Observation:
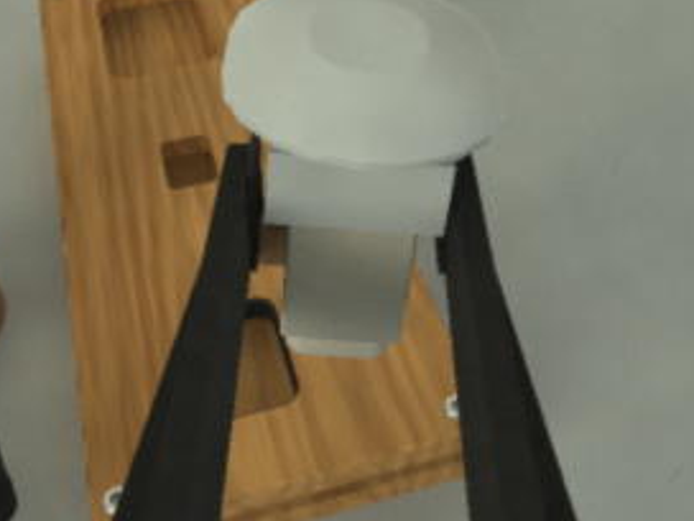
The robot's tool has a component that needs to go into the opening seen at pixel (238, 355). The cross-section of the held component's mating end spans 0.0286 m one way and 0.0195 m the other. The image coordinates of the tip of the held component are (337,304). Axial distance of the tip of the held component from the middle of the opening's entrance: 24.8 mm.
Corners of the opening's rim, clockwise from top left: (183,317), (268,297), (298,397), (206,421)

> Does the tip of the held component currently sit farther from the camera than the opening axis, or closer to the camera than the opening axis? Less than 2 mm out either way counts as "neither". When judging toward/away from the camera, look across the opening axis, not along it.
Closer

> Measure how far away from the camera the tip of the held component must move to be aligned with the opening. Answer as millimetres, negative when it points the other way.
10.0

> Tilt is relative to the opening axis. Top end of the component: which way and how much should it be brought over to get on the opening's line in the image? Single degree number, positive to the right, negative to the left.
-8°

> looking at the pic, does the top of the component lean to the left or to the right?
right

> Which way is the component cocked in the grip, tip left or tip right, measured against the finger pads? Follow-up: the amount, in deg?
Left, 5°
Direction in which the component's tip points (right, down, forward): [-0.08, 0.82, 0.56]

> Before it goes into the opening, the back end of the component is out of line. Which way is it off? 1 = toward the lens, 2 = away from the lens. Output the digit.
2

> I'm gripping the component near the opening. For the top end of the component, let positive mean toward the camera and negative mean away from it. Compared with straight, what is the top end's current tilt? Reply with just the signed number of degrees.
-4

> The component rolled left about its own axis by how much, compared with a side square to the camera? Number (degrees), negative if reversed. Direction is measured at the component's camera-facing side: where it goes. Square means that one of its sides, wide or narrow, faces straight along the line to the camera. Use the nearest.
-4
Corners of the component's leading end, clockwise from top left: (294,255), (382,261), (385,360), (286,353)
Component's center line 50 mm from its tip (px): (361,94)
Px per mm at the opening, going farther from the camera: 3.7

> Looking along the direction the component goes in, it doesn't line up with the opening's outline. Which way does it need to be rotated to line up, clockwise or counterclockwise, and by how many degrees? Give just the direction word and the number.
counterclockwise 17

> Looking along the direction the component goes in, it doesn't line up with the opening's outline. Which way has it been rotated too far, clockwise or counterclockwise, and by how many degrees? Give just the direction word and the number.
clockwise 17
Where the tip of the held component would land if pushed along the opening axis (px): (341,380)
